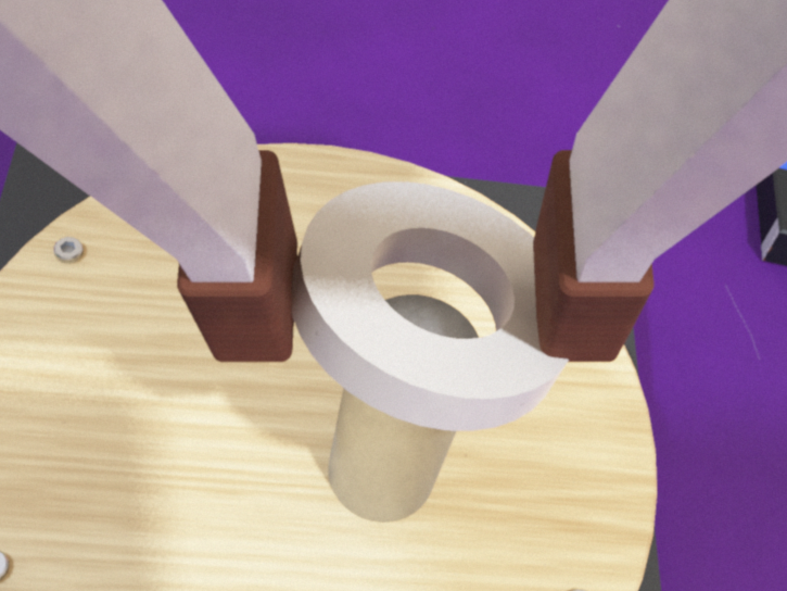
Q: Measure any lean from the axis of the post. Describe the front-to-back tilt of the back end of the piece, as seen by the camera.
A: Leaning away from the camera
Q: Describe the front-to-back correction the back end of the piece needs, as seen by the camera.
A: Leaning toward the camera
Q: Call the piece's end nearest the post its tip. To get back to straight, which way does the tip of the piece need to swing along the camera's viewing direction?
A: Away from the camera
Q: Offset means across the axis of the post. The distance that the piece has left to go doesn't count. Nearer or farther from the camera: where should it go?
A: nearer
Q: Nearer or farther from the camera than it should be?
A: farther
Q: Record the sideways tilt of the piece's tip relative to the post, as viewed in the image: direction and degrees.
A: Left, 6°
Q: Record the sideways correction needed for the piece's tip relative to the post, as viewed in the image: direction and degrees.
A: Right, 6°
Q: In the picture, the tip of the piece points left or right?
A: left
